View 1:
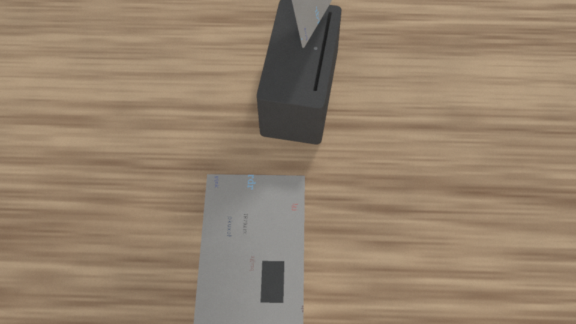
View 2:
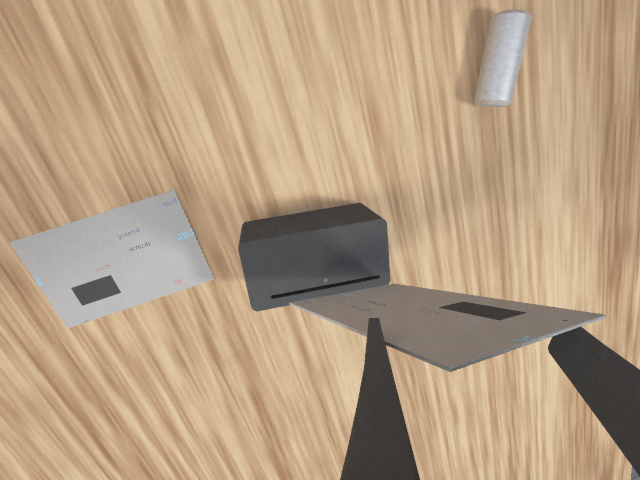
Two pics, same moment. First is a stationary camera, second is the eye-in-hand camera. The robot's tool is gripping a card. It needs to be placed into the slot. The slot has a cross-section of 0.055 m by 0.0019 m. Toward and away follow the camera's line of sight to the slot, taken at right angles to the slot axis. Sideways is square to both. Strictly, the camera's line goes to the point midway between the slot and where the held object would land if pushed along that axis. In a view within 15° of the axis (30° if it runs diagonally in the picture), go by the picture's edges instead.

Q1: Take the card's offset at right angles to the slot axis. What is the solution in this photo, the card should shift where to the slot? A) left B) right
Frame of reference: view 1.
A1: B
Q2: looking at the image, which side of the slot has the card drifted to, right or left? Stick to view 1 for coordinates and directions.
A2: left
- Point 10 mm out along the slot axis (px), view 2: (330, 296)
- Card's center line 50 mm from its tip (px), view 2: (424, 311)
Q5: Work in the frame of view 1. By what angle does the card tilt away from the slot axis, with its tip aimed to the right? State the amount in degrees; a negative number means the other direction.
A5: 13
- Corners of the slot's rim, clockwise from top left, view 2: (271, 295), (378, 275), (379, 278), (272, 299)
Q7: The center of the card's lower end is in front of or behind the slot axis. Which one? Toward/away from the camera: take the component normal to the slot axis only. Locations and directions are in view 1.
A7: Behind
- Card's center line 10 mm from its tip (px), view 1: (316, 3)
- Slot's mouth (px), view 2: (326, 286)
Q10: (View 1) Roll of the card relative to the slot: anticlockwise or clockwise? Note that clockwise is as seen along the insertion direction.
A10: Clockwise
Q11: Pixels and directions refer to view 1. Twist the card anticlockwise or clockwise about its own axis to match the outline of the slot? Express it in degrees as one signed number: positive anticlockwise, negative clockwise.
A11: 7
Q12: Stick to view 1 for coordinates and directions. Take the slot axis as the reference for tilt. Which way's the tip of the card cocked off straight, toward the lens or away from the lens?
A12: Toward
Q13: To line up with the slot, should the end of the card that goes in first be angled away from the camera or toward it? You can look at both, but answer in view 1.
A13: away
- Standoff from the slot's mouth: 16.2 mm
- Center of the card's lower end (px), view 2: (345, 293)
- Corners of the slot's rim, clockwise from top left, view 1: (328, 12), (331, 12), (316, 90), (313, 89)
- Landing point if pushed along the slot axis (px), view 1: (318, 40)
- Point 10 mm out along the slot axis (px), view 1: (323, 38)
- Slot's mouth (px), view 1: (322, 49)
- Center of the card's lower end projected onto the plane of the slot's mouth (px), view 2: (337, 278)
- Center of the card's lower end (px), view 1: (319, 20)
